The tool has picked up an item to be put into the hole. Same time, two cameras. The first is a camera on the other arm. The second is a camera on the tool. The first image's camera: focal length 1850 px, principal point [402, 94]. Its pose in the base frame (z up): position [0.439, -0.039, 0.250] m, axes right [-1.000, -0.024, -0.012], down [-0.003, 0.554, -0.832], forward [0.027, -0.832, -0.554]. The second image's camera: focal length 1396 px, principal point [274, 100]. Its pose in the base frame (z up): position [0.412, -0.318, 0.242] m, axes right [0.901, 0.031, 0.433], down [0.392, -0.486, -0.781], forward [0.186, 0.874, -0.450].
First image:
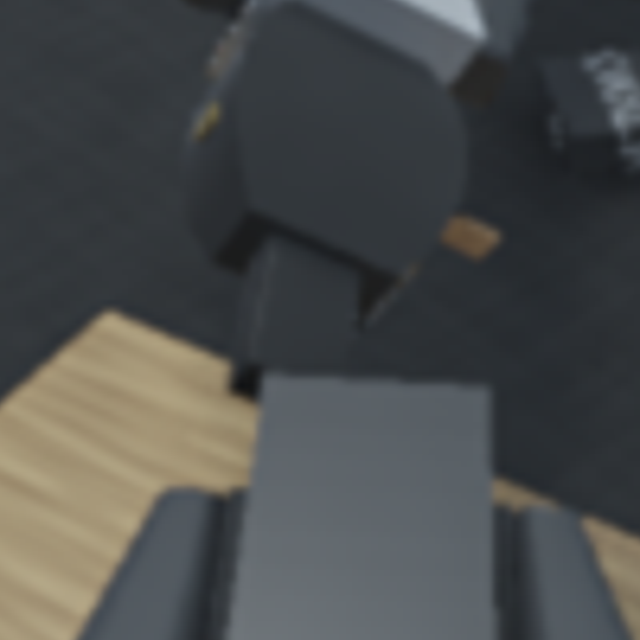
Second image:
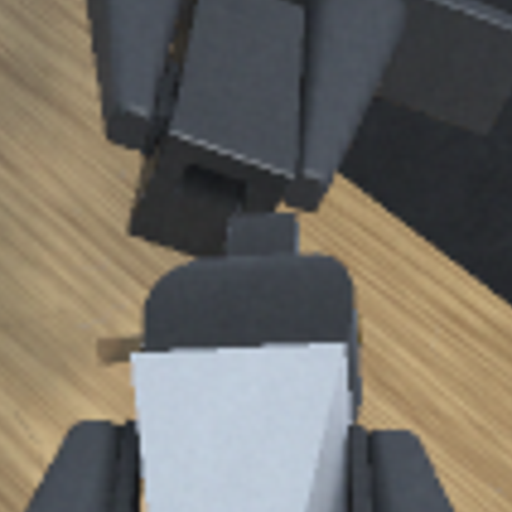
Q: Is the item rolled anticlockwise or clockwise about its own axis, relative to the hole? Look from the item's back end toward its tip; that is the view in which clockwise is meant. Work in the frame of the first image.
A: anticlockwise
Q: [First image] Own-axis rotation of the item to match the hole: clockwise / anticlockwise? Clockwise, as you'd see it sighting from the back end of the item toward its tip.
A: clockwise
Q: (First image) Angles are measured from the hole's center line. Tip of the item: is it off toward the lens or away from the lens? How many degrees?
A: Away from the lens, 9°
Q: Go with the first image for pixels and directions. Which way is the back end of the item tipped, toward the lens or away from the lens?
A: Toward the lens
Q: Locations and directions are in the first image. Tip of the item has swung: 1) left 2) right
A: 1
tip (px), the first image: [284, 397]
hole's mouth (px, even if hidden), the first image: [376, 438]
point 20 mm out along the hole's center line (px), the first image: [384, 291]
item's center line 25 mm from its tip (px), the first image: [318, 198]
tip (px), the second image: [265, 229]
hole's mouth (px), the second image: [214, 188]
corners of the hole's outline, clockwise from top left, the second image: [188, 161], [254, 185], [240, 215], [174, 191]
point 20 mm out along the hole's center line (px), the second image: [201, 276]
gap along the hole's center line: 0.5 cm
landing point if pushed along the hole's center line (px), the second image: [266, 209]
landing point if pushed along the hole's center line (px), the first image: [279, 435]
